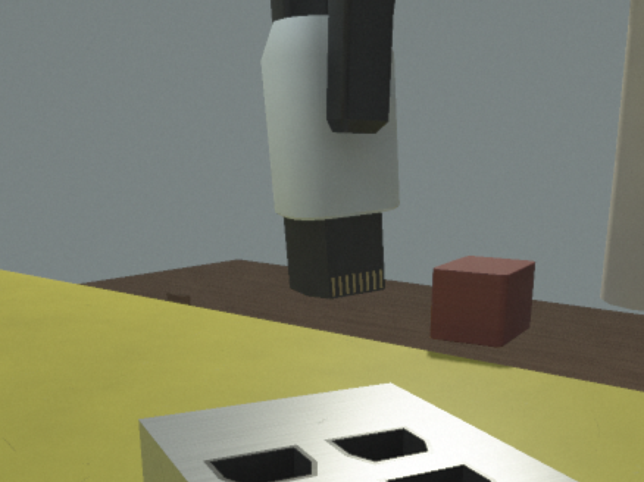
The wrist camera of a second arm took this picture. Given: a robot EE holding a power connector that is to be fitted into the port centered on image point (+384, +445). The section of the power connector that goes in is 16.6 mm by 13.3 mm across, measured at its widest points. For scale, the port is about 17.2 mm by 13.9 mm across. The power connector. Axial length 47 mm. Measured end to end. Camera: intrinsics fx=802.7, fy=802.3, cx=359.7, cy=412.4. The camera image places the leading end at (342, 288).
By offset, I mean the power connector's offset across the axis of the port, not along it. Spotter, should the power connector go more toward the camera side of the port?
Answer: Yes

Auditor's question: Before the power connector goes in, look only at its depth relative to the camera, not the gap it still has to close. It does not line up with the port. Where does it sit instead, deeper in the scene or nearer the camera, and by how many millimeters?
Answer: Deeper in the scene, 6.3 mm

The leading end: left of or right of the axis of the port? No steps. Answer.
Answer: left

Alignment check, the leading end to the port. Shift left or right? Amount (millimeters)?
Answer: right, 8.8 mm

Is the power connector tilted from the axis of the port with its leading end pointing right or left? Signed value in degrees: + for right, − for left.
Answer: 4.0

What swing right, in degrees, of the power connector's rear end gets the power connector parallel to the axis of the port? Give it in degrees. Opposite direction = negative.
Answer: 4.0

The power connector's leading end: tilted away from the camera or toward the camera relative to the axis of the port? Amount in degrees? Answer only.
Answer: away, 2.6 degrees

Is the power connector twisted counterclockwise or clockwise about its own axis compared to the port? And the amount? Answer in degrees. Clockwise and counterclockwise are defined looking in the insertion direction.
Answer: clockwise, 0.6 degrees

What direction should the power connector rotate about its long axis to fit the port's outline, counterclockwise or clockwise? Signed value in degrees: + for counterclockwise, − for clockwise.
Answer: 0.6
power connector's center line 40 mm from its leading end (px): (328, 64)
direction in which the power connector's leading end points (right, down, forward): [0.06, 0.93, 0.37]
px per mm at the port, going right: 5.0
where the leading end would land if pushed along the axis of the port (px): (341, 433)
